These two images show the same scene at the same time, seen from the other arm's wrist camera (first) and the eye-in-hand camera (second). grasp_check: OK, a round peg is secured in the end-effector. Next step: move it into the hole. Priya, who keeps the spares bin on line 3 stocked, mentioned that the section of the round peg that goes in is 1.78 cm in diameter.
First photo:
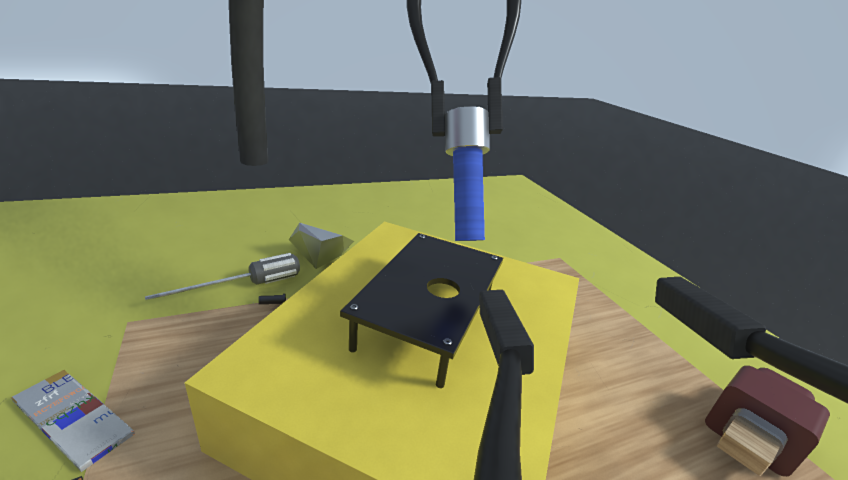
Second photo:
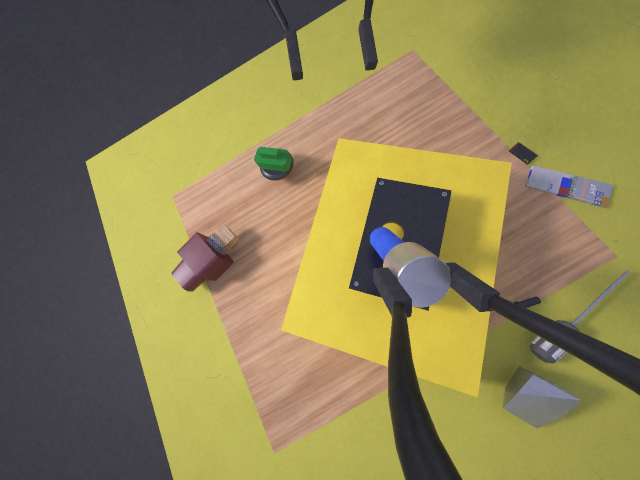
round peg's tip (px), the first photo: (469, 240)
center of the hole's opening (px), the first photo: (443, 287)
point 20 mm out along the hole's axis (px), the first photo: (447, 260)
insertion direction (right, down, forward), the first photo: [-0.10, 0.87, 0.48]
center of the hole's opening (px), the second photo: (391, 232)
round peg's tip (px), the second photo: (381, 238)
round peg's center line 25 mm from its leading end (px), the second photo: (390, 248)
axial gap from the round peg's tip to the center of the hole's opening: 28.8 mm
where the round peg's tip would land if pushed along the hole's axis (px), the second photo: (379, 246)
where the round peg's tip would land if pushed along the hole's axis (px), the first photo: (462, 279)

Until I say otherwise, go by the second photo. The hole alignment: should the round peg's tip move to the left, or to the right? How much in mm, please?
11.6 mm right

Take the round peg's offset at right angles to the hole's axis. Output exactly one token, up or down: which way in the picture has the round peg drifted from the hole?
down

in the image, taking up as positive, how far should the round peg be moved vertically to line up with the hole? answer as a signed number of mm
+12.1 mm

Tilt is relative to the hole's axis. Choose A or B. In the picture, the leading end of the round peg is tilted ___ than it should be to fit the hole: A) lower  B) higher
B

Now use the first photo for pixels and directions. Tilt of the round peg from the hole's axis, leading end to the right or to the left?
right

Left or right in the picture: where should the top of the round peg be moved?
Right
